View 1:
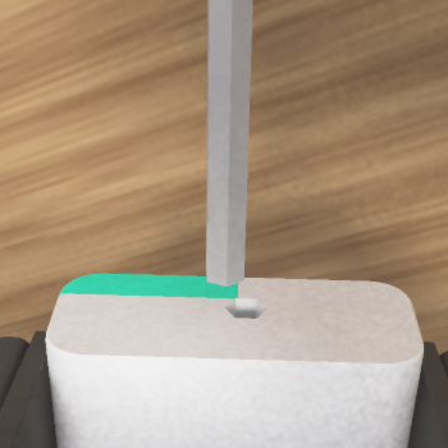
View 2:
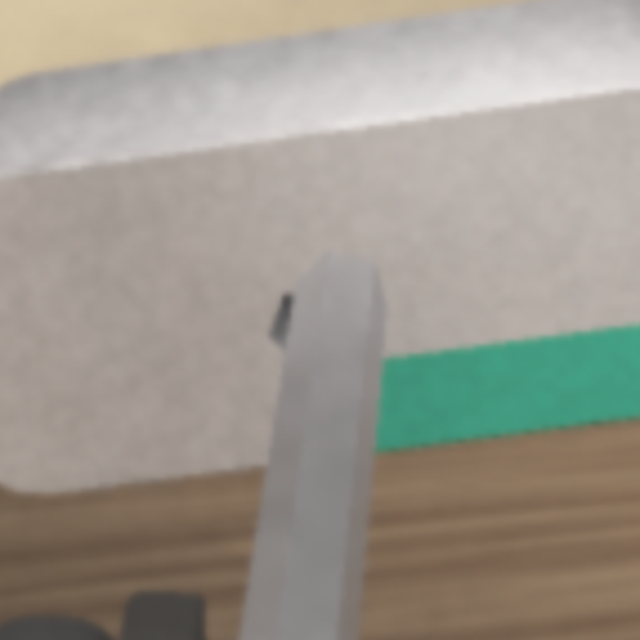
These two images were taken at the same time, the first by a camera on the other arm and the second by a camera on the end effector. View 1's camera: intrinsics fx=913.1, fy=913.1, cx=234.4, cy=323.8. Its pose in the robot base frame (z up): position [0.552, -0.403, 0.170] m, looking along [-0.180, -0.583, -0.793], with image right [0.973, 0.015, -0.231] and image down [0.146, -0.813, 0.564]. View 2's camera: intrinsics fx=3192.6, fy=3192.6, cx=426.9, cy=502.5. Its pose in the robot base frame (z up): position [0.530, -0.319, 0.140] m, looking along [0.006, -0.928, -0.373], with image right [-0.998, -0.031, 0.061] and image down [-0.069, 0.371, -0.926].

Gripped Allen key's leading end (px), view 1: (224, 277)
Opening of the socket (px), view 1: (246, 308)
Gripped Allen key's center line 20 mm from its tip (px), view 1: (228, 73)
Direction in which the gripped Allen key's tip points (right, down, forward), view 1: [-0.02, 0.86, 0.51]
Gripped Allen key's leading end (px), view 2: (342, 291)
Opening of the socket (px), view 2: (314, 329)
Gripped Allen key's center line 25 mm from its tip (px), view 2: (309, 556)
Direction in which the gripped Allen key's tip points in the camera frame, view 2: [0.02, -0.45, 0.89]
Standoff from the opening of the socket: 5.8 mm
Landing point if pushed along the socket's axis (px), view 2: (349, 246)
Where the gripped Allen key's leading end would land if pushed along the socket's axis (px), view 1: (223, 327)
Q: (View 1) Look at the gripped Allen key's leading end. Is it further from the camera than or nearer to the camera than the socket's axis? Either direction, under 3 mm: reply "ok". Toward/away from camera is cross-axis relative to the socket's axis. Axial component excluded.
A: Nearer
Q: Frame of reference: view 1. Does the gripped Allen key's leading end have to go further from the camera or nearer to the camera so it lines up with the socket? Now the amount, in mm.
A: Further, 3.7 mm
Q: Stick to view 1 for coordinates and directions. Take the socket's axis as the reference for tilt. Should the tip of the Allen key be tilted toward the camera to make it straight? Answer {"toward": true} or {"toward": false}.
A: {"toward": false}
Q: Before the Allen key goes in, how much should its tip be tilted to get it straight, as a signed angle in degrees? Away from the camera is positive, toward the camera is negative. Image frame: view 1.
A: +3°
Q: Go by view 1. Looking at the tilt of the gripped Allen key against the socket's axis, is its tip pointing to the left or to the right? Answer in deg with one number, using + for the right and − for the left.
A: 0
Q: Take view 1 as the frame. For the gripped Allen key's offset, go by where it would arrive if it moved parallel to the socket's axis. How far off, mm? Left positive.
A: 2.2 mm
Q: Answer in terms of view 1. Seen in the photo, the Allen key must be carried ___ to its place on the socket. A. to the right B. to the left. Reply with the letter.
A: A
